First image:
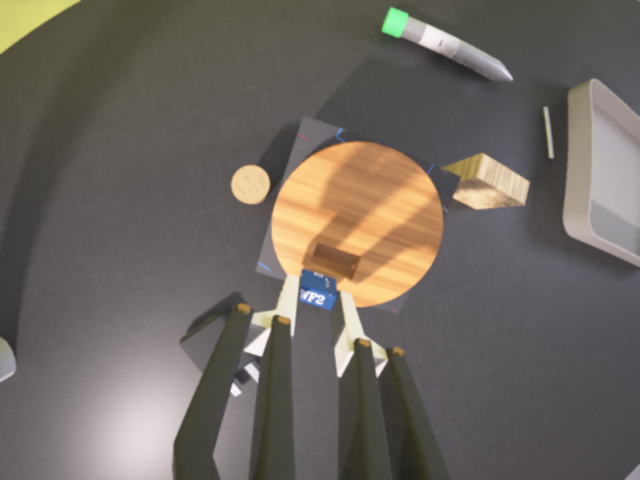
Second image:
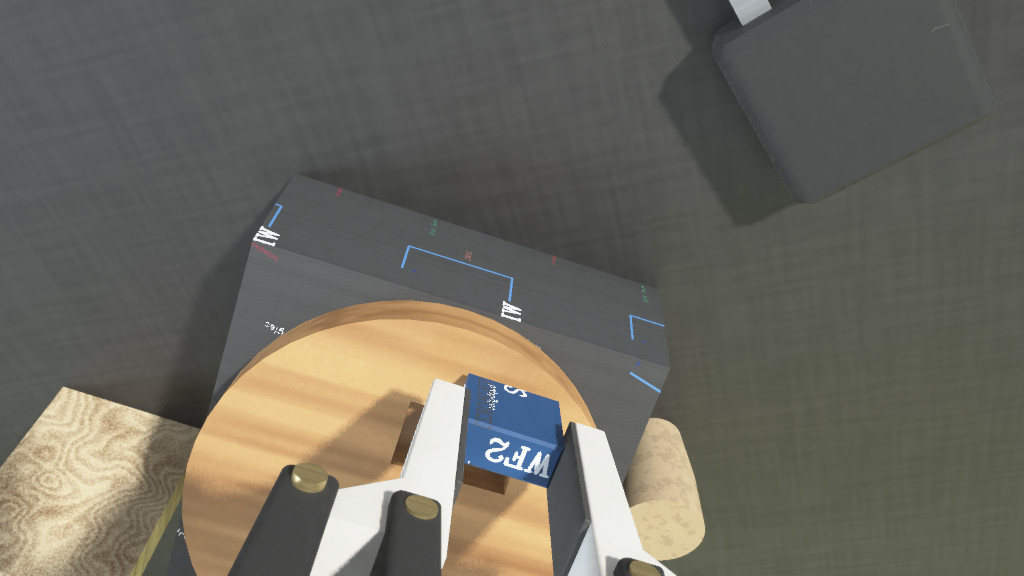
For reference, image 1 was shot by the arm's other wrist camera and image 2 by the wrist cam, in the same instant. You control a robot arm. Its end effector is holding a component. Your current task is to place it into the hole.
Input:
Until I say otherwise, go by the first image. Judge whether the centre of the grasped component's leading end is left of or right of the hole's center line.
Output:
Left
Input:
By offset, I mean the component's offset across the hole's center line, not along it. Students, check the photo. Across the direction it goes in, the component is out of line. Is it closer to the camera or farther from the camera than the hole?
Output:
Farther
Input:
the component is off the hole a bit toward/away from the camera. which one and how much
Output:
away, 10 mm
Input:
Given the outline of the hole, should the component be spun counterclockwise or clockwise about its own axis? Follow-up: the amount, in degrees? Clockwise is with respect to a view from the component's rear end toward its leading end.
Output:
1° counterclockwise
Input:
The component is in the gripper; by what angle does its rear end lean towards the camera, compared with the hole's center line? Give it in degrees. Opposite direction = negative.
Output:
2
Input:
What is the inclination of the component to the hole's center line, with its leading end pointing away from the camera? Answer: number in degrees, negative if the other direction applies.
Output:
2
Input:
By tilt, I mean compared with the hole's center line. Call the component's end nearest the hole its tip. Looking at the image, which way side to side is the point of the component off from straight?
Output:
Left
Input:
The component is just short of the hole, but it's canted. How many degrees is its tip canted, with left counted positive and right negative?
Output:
+2°
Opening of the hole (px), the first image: (334, 261)
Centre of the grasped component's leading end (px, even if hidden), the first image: (316, 280)
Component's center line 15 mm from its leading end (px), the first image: (316, 292)
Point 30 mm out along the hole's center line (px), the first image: (337, 288)
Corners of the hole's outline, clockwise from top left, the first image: (317, 242), (361, 256), (351, 280), (308, 266)
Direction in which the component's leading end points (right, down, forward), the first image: [-0.02, -0.31, 0.95]
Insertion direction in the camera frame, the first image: [0.01, -0.34, 0.94]
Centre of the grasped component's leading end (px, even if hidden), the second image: (506, 405)
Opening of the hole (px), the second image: (458, 449)
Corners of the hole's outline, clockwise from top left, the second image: (410, 401), (526, 434), (504, 494), (390, 463)
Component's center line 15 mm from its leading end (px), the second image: (506, 440)
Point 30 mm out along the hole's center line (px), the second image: (454, 527)
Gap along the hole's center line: 2 mm
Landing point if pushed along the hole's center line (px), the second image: (506, 401)
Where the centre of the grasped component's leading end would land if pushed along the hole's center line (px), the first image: (316, 279)
